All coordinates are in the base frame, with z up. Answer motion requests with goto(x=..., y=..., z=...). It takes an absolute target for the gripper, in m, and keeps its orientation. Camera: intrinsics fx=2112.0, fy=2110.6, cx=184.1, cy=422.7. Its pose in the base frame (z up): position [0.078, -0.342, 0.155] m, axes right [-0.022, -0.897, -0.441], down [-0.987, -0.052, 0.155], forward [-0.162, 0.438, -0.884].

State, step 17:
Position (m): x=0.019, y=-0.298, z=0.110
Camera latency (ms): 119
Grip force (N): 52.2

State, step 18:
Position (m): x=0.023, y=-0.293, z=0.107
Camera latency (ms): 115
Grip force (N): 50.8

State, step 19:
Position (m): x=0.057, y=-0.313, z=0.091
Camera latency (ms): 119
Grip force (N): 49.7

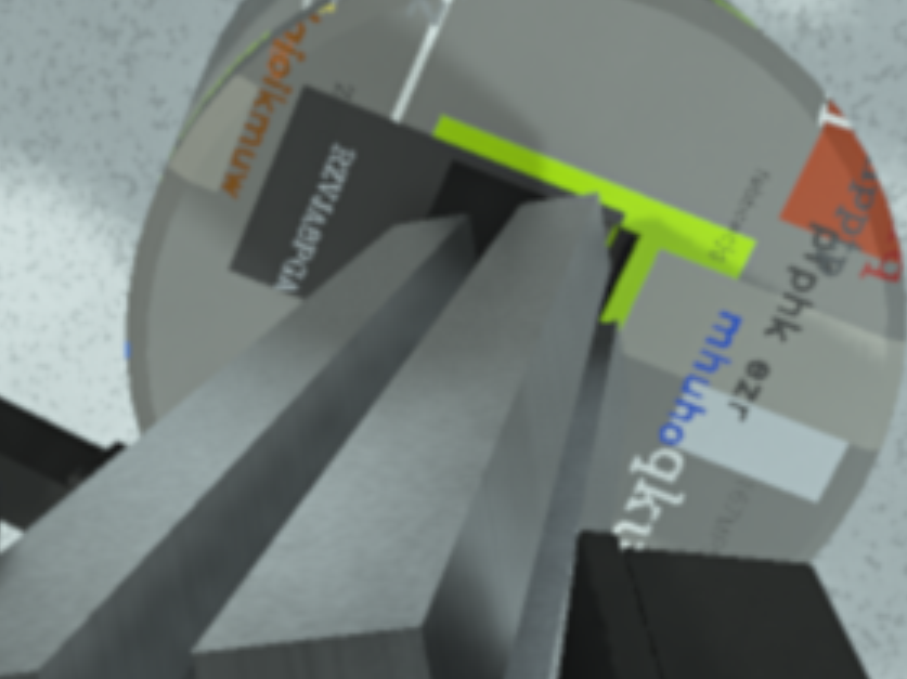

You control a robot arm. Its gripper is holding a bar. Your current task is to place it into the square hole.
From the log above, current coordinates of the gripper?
x=0.057, y=-0.313, z=0.091
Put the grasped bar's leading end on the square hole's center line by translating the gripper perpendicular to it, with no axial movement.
goto(x=0.057, y=-0.313, z=0.091)
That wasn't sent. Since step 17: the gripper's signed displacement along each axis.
x=0.038, y=-0.015, z=-0.019
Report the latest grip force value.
49.7 N
